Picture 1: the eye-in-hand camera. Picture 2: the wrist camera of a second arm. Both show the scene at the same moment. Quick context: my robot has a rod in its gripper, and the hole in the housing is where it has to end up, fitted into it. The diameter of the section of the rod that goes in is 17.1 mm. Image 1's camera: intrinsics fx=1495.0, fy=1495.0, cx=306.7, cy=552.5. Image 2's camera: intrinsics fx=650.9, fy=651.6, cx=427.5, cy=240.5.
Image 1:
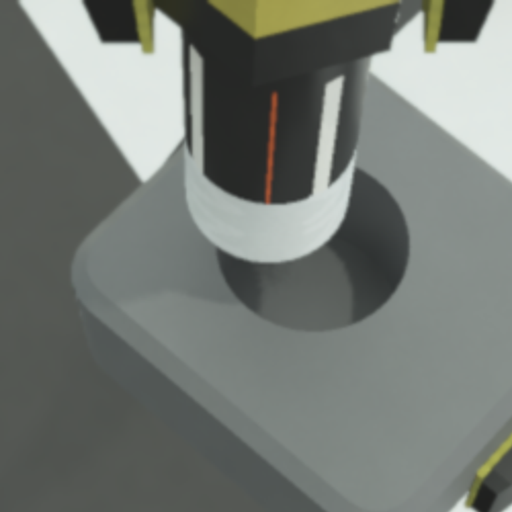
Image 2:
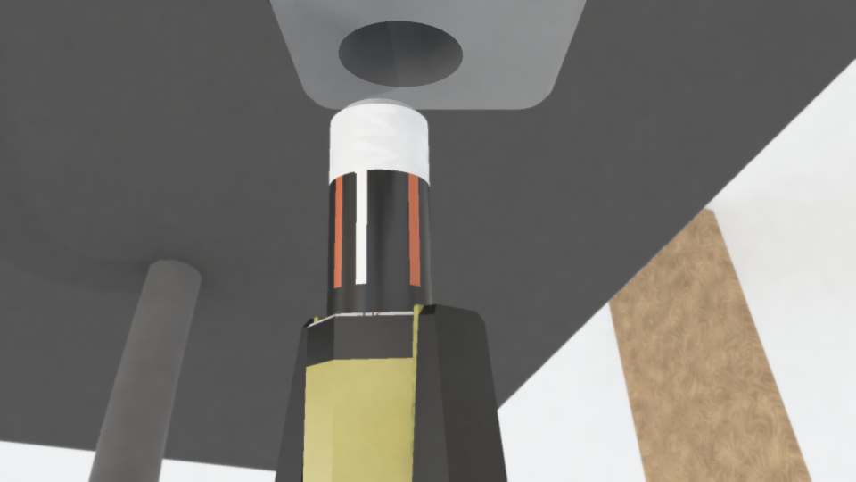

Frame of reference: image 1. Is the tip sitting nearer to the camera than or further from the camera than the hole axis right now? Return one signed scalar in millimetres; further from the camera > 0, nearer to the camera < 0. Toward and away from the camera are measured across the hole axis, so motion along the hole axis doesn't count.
-0.3
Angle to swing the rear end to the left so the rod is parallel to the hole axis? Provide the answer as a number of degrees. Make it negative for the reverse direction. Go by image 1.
2
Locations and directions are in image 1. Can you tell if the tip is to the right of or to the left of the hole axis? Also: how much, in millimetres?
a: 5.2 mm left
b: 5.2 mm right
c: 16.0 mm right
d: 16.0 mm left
a
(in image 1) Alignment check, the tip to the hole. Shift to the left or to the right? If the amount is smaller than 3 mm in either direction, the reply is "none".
right
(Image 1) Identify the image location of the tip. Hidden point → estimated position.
(266, 198)
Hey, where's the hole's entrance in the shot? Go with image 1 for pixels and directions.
(312, 242)
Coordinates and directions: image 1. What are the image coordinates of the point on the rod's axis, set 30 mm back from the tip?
(278, 21)
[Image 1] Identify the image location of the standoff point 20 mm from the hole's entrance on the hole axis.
(319, 145)
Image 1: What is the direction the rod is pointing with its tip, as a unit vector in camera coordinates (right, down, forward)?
[-0.06, 0.29, 0.96]
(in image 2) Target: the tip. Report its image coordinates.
(379, 116)
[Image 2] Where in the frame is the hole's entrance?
(400, 57)
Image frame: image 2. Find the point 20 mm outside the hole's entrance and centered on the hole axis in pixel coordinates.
(399, 163)
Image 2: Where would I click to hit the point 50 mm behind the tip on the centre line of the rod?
(380, 406)
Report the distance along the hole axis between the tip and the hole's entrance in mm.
9.6 mm
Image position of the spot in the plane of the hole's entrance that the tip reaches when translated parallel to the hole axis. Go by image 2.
(380, 67)
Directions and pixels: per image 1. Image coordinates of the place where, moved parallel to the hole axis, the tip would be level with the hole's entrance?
(266, 242)
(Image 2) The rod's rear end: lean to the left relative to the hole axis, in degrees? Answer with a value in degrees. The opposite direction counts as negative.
-1
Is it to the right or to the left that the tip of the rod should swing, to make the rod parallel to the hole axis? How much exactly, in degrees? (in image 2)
right, 1°
